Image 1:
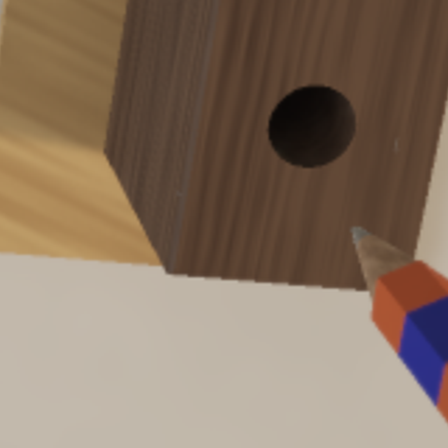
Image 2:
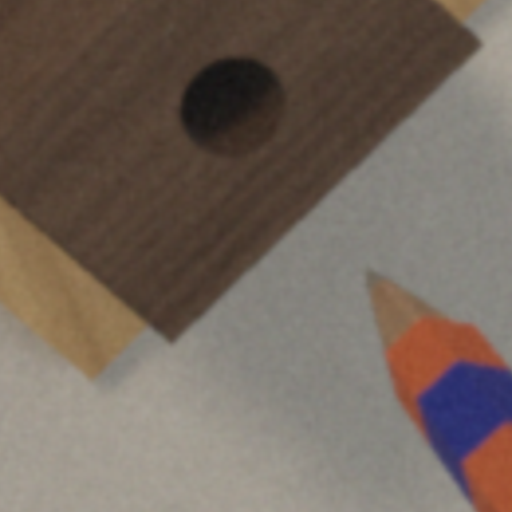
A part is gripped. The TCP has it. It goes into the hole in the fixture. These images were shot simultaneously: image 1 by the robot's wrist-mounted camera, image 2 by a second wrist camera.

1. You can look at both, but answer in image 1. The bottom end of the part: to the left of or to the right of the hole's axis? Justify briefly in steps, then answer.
Leading end at (355, 230), hole at (312, 126)
Gap along the axis ≈ 31.0 mm
Pushed straight in, it lands at (269, 118)
Its miss has a component of 42.9 px to the left
Scale that way ≈ 9.25 px/mm
Offset = 42.9 / 9.25 = 4.6 mm
So: left

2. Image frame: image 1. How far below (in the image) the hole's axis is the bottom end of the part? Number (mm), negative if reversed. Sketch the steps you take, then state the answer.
Leading end at (355, 230), hole at (312, 126)
Gap along the axis ≈ 31.0 mm
Pushed straight in, it lands at (269, 118)
Its miss has a component of 7.8 px toward the top of the picture
Scale that way ≈ 8.72 px/mm
Offset = 7.8 / 8.72 = 0.9 mm
So: -0.9

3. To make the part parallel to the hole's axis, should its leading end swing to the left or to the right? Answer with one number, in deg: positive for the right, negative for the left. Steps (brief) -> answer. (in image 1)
Leading end at (355, 230)
20 mm back along its center line: (426, 318)
If it were straight, that would be at (426, 321)
The difference has a component of 0.5 px to the left
At about 11.86 px/mm, that's 0.5 / 11.86 = 0.0 mm
Its back end leans asin(0.0 / 20) = 0° that way
So: 0

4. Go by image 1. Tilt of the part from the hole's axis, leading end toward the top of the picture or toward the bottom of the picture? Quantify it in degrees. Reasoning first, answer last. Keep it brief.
Leading end at (355, 230)
20 mm back along its center line: (426, 318)
If it were straight, that would be at (426, 321)
The difference has a component of 3.3 px toward the top of the picture
At about 10.87 px/mm, that's 3.3 / 10.87 = 0.3 mm
Its back end leans asin(0.3 / 20) = 1° that way, so its leading end points toward the bottom of the picture
So: down, 1°
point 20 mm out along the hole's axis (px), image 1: (368, 195)
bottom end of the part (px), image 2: (369, 273)
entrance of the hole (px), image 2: (233, 107)
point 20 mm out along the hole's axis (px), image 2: (293, 183)
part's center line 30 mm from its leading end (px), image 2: (501, 449)
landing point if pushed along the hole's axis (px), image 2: (265, 143)

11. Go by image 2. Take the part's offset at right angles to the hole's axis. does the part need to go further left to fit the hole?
yes

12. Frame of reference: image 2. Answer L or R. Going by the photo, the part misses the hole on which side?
R
